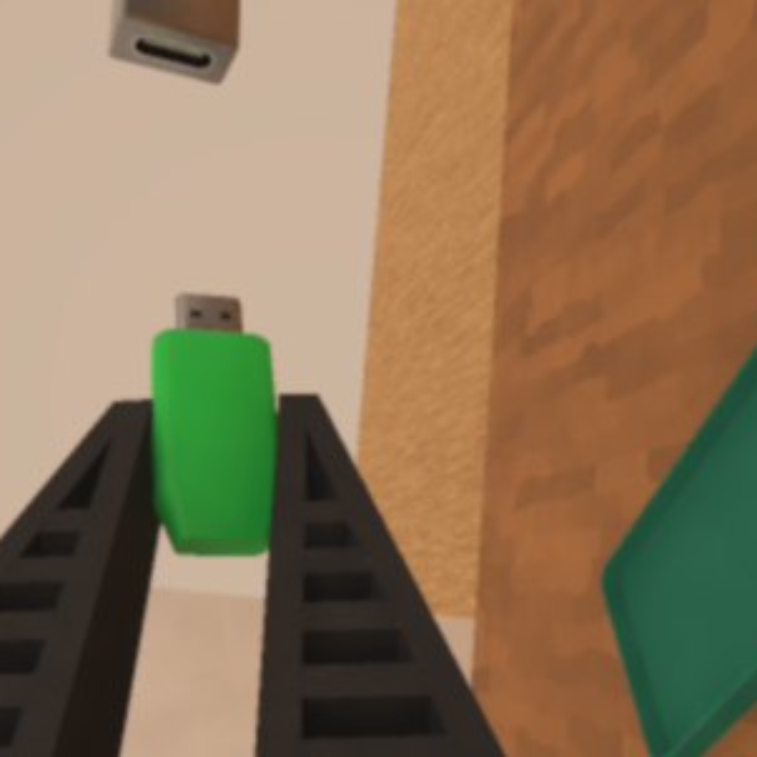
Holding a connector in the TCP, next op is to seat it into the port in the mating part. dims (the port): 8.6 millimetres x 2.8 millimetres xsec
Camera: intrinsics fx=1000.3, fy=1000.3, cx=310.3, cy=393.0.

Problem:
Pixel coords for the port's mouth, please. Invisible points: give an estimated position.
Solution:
(173, 52)
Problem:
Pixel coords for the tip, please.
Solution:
(207, 300)
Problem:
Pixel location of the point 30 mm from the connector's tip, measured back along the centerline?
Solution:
(219, 516)
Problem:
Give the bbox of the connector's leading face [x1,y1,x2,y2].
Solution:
[174, 291, 240, 308]
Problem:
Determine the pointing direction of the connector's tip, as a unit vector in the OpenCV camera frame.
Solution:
[-0.10, -0.83, 0.55]
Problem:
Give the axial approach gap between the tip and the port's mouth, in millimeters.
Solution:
17.8 mm
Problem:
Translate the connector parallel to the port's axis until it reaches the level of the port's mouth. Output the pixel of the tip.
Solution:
(210, 180)
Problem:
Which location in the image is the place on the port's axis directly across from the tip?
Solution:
(168, 189)
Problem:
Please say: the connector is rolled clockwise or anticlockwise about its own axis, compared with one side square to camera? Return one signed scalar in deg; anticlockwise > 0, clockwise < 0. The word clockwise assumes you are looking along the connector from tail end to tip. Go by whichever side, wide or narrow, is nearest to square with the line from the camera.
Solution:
-11
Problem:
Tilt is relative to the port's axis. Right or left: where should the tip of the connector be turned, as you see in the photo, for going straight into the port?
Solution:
right
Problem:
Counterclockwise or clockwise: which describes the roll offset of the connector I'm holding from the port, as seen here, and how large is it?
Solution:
Counterclockwise, 8°.
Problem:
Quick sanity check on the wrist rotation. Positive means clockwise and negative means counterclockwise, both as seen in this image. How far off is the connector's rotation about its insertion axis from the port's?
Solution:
-8°
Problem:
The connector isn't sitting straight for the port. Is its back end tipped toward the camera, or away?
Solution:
Toward
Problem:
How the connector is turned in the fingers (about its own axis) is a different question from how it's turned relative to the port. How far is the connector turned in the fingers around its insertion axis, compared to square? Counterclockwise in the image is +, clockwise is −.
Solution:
-17°
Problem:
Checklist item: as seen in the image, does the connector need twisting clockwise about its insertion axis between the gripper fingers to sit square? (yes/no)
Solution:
No
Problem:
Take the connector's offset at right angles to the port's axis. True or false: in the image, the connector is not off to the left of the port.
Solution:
True
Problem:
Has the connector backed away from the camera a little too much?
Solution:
Yes
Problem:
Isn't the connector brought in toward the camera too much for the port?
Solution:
No
